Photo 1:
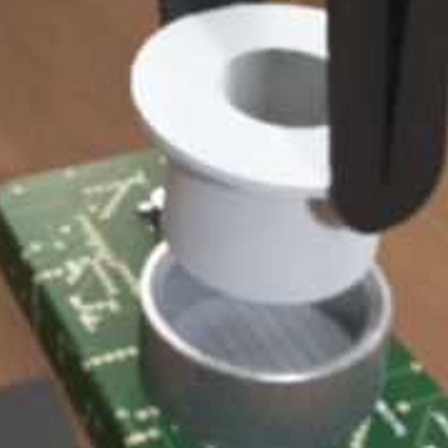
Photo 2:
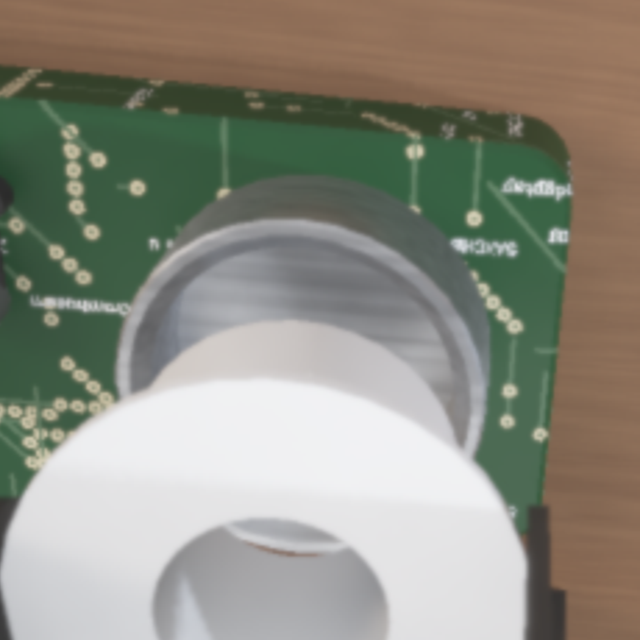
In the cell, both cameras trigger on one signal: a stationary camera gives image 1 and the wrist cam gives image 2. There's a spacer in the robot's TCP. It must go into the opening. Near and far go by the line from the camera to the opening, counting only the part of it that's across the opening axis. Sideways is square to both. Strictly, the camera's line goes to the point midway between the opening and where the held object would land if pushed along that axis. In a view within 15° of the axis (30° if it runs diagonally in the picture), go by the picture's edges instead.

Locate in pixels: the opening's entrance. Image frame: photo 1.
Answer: [265, 289]
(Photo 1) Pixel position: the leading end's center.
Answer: [268, 227]
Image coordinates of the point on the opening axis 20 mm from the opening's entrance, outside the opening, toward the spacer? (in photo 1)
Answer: [273, 190]
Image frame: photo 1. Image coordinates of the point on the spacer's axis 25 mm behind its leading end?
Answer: [286, 99]
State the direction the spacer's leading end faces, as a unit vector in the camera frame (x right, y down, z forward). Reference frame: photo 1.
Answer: [-0.06, 0.85, 0.53]
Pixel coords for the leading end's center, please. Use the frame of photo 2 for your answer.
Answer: [296, 472]
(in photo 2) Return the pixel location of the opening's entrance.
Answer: [301, 399]
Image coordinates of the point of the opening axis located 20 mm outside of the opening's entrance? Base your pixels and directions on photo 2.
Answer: [270, 484]
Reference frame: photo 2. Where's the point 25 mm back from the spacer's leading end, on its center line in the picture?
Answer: [274, 603]
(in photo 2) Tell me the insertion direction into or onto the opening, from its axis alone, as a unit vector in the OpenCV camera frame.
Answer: [0.00, -0.53, 0.85]
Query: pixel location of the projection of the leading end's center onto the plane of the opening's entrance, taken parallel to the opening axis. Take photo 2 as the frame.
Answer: [316, 413]
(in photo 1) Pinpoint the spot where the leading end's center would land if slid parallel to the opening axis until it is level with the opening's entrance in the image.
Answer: [262, 297]
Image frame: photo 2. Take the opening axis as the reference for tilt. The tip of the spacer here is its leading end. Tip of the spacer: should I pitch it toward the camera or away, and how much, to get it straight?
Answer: Toward, 2°
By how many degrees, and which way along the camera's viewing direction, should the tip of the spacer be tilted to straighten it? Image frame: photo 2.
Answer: 2° toward the camera
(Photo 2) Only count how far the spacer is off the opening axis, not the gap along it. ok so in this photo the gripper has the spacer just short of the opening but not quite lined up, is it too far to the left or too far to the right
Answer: too far to the right
